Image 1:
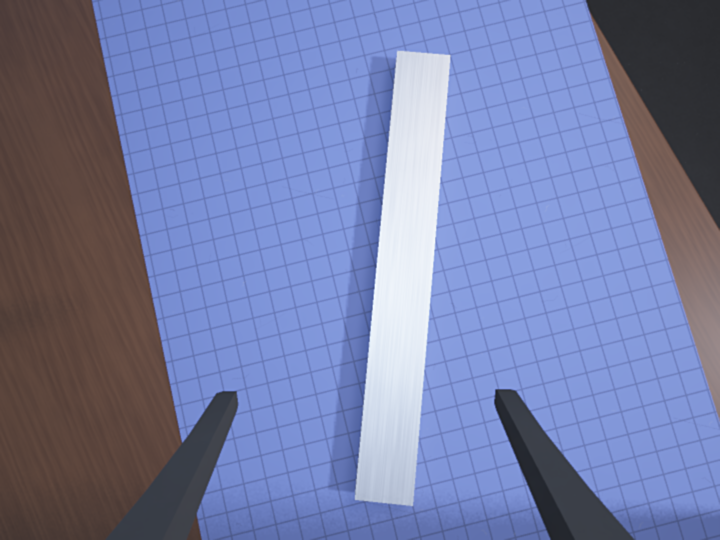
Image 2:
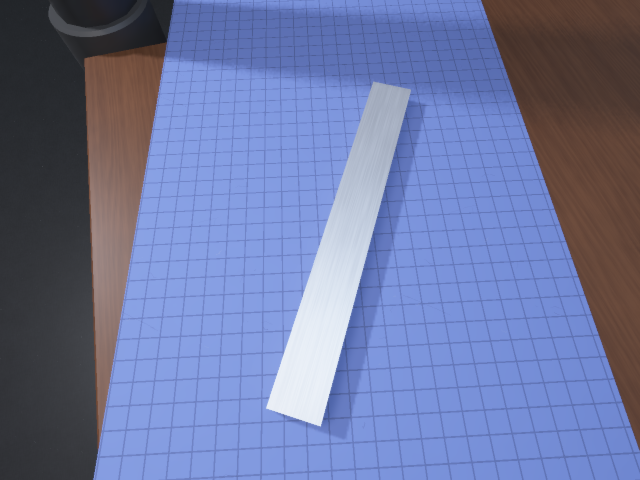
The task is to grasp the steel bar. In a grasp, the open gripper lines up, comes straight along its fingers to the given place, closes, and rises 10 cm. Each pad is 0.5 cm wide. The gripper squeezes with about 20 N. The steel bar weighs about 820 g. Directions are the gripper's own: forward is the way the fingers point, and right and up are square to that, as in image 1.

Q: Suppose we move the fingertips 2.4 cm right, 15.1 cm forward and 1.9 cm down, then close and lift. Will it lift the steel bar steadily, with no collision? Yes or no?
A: Yes

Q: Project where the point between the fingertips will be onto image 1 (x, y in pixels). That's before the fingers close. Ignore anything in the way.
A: [405, 268]

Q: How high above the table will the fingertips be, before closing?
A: 0.6 cm

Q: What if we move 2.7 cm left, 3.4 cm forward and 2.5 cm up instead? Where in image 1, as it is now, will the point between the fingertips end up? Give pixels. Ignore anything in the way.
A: [275, 262]

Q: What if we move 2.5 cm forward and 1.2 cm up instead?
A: [364, 312]

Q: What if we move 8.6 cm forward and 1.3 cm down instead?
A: [364, 304]

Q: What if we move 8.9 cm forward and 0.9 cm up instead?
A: [364, 255]
